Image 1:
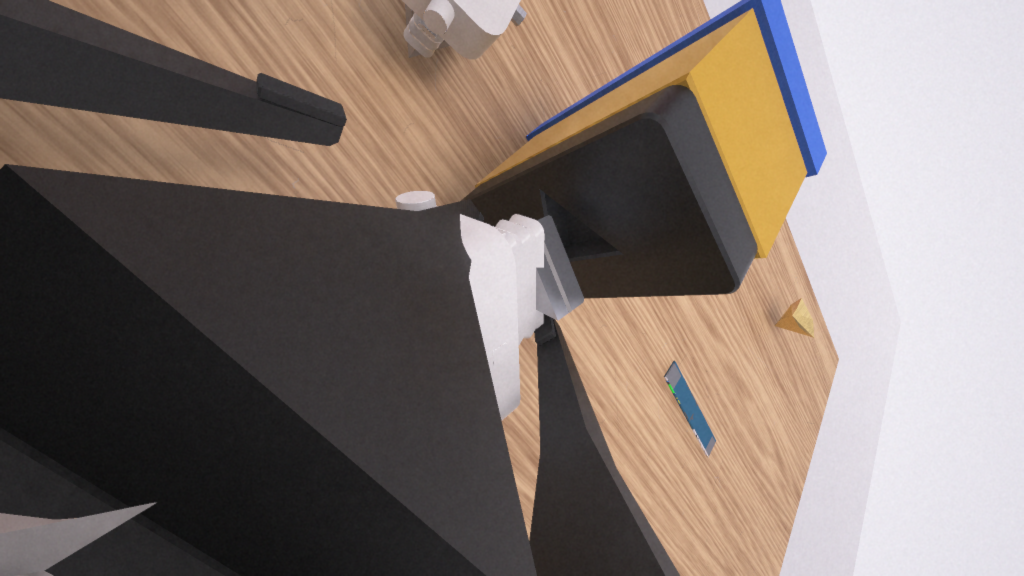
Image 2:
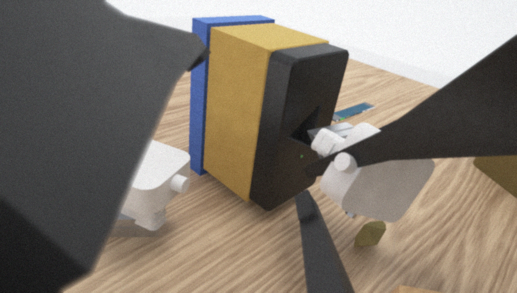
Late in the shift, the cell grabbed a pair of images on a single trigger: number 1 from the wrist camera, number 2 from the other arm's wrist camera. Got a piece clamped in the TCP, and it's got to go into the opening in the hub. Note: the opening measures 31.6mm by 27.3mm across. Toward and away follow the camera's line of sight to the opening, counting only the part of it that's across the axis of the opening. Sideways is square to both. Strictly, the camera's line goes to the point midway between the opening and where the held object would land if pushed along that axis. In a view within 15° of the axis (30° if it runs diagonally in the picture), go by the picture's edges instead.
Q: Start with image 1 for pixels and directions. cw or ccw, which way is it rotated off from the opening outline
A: cw

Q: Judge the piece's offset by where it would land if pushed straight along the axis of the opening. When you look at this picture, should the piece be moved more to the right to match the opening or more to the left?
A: left

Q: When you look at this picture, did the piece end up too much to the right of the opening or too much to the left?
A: right

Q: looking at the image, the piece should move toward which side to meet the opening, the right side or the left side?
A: the left side

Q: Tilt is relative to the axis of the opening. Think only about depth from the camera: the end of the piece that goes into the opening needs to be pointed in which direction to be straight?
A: Toward the camera

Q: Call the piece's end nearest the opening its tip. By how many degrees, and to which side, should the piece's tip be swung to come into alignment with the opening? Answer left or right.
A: 13.6 degrees, left

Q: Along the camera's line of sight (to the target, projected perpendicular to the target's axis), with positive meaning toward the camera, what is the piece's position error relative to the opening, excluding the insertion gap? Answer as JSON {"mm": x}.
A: {"mm": -1}
